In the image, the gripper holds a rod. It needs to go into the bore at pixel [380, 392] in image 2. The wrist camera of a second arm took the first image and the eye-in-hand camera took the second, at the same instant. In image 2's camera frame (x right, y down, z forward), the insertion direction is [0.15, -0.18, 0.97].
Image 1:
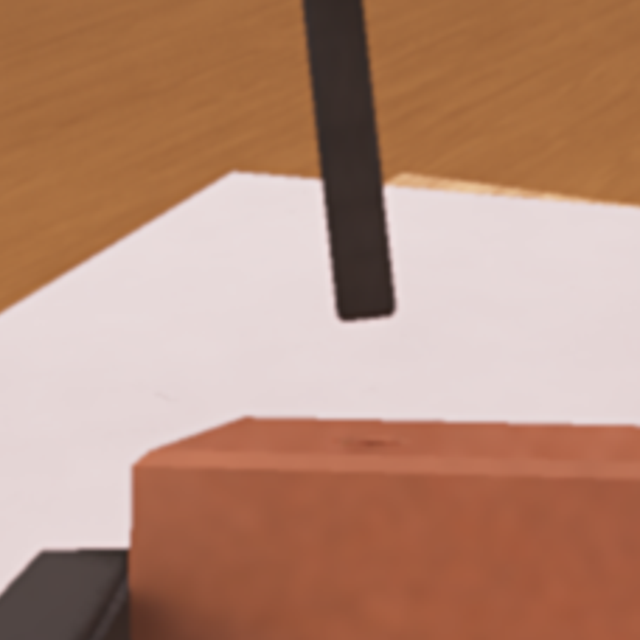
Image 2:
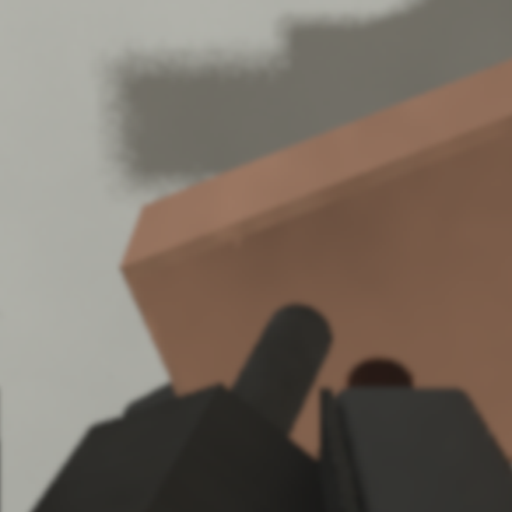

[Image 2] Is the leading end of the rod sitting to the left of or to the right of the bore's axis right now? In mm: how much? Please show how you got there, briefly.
Tip at (300, 333), bore at (380, 392)
Gap along the axis ≈ 8.9 mm
Pushed straight in, it lands at (304, 295)
Its miss has a component of 81.0 px to the left
Scale that way ≈ 12.27 px/mm
Offset = 81.0 / 12.27 = 6.6 mm
So: 6.6 mm left
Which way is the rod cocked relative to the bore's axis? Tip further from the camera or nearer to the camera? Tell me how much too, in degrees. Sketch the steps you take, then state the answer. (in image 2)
Tip at (300, 333)
30 mm back along its center line: (219, 490)
If it were straight, that would be at (283, 492)
The difference has a component of 5.4 px further from the camera
At about 14.45 px/mm, that's 5.4 / 14.45 = 0.4 mm
Its rear end leans asin(0.4 / 30) = 1° that way, so its tip points nearer to the camera
So: 1° nearer
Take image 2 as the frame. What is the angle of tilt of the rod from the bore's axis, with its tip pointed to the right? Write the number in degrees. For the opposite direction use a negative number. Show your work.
Tip at (300, 333)
30 mm back along its center line: (219, 490)
If it were straight, that would be at (283, 492)
The difference has a component of 63.8 px to the left
At about 15.46 px/mm, that's 63.8 / 15.46 = 4.1 mm
Its rear end leans asin(4.1 / 30) = 8° that way, so its tip points to the right
So: +8
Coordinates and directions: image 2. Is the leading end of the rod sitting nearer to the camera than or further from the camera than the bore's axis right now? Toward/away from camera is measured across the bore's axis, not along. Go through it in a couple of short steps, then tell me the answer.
Image 2: tip at (300, 333), bore at (380, 392)
Image 1: tip at (367, 320), bore at (371, 440)
Let g be the gap along the axis, d the offset away from image 2's camera, and s the offset to the right in image 2
s ≈ -6.6 mm
In image 2 it looks -4.3 mm out along the axis: 0.36 g + 0.93 d + 0.05 s = -4.3
In image 1 it looks 10.1 mm out along the axis: 0.99 g - 0.09 d - 0.07 s = 10.1
Solving: g = 9.0 mm, d = -7.8 mm
So: nearer
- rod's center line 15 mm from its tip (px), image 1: (348, 144)
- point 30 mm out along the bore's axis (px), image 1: (374, 57)
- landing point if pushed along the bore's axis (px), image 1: (366, 426)
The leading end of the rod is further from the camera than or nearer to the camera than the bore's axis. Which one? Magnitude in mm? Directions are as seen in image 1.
10.2 mm further
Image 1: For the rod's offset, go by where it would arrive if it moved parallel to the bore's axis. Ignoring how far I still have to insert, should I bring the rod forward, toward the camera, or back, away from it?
I should bring it forward.
